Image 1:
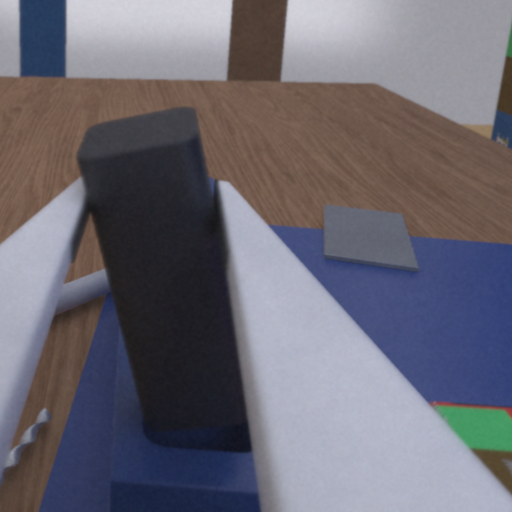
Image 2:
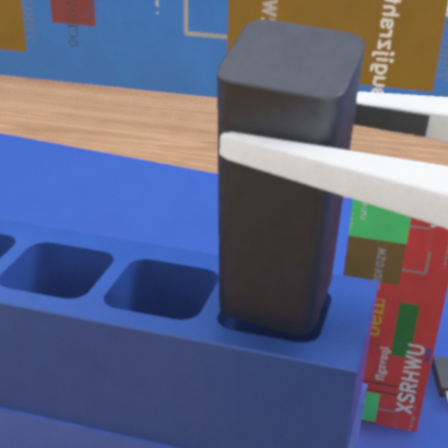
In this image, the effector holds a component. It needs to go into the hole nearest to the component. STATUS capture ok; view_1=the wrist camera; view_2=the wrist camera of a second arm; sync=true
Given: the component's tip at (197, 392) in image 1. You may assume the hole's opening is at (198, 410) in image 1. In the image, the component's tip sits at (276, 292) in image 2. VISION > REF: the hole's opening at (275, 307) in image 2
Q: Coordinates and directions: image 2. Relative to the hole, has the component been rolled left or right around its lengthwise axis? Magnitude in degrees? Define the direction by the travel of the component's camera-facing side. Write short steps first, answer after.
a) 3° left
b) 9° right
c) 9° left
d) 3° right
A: Across its tip, its midline runs from (230, 280) to (323, 303)
Matched to the hole, that would run from (229, 282) to (324, 302)
So it's rolled about 3° left
Final answer: a
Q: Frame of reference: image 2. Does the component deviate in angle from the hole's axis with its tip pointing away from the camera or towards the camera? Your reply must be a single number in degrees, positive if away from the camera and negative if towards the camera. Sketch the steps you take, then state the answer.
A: If it were straight, the component would be seen about 58° from end-on
It's seen about 44° from end-on
Its rear end leans 58 - 44 = 14° towards the camera, so its tip points away from the camera
Final answer: 14
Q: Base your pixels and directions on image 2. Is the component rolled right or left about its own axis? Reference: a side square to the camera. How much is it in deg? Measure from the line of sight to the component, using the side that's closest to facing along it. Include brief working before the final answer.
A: Across its tip, its midline runs from (230, 280) to (323, 303)
Square to the camera, that would run from (227, 288) to (325, 295)
So it's rolled about 14° left
Final answer: 14° left
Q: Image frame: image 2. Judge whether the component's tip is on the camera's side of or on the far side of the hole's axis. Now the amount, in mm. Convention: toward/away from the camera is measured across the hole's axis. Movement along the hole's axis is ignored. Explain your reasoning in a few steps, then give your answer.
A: Image 2: tip at (276, 292), hole at (275, 307)
Image 1: tip at (197, 392), hole at (198, 410)
Let g be the gap along the axis, d the offset away from image 2's camera, and s the offset to the right in image 2
s ≈ -0.1 mm
In image 2 it looks 3.7 mm out along the axis: 0.84 g + 0.55 d = 3.7
In image 1 it looks -0.5 mm across the axis (right is positive): 0.95 d + 0.3 s = -0.5
Solving: g = 4.7 mm, d = -0.5 mm
Final answer: 0.5 mm to the camera's side
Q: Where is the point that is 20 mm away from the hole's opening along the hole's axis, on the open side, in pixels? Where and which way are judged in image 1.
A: (203, 329)
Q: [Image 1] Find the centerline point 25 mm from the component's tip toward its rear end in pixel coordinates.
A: (174, 291)
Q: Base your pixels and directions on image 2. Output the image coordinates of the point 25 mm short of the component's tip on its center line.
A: (281, 209)
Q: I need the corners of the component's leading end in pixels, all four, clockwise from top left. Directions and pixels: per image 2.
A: (245, 249), (335, 270), (310, 339), (213, 314)
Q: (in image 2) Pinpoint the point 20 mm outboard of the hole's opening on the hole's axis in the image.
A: (281, 232)
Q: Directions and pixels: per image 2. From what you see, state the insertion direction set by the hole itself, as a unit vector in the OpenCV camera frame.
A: [-0.02, 0.84, 0.55]
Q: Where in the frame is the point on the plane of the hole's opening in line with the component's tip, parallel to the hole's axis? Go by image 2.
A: (274, 308)
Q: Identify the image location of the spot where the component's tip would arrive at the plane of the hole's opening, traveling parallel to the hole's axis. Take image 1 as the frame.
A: (196, 410)
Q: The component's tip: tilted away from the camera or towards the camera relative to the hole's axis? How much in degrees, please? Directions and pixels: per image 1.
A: 4° away
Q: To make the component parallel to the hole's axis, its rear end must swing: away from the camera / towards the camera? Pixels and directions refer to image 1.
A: away
